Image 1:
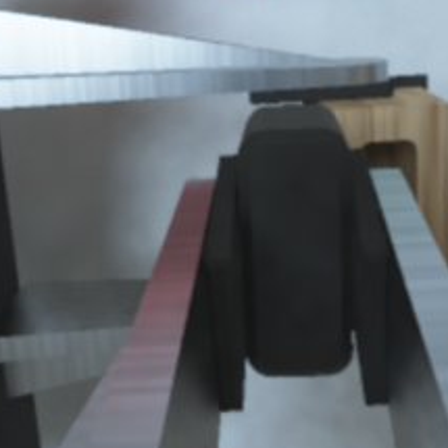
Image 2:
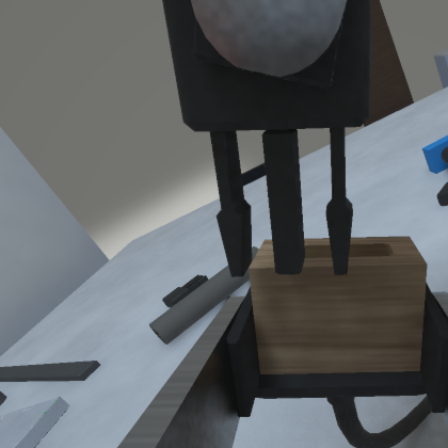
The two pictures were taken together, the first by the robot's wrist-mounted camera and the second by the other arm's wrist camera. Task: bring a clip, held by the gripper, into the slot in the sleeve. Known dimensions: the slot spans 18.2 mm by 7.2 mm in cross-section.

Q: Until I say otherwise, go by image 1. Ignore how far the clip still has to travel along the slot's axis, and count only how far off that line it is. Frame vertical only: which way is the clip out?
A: Toward the top

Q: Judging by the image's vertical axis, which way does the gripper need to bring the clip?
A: Down

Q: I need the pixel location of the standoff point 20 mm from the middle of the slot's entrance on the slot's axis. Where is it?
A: (422,262)

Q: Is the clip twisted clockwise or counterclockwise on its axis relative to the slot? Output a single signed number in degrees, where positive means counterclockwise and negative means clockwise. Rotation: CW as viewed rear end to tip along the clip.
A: -1.1

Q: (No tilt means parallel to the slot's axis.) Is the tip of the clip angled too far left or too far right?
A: Too far right

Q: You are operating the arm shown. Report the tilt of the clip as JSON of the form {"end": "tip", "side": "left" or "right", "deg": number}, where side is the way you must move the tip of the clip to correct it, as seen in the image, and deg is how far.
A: {"end": "tip", "side": "left", "deg": 1.9}

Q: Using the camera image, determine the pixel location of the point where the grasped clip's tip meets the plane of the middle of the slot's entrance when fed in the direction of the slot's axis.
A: (291,167)

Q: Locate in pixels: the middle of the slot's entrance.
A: (389,211)

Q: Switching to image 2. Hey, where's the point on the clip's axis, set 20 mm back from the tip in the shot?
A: (278,107)

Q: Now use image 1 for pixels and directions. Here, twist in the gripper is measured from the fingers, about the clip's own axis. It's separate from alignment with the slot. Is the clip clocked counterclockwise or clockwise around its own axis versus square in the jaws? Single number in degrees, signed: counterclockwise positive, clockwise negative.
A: -1.1

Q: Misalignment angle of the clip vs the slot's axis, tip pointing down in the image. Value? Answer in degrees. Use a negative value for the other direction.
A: +0.1

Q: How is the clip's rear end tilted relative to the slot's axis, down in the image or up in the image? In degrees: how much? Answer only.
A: Up, 0.1 degrees

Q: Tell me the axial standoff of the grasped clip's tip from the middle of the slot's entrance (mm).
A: 2 mm

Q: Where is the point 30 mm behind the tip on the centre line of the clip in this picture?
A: (296,242)

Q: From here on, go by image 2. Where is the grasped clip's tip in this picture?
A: (291,267)

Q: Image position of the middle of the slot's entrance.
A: (337,250)

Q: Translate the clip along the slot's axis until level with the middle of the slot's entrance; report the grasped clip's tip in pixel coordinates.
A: (292,277)

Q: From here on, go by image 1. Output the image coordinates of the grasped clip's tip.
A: (292,170)

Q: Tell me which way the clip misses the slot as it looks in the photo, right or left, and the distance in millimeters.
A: Left, 12 millimeters

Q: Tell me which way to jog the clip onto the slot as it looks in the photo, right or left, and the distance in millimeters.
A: Right, 12 millimeters

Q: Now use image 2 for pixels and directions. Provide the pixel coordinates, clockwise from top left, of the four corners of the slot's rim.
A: (285,245), (389,243), (394,255), (279,258)

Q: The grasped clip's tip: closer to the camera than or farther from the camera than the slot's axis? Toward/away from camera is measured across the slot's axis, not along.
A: Closer

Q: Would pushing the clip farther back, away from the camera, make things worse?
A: No
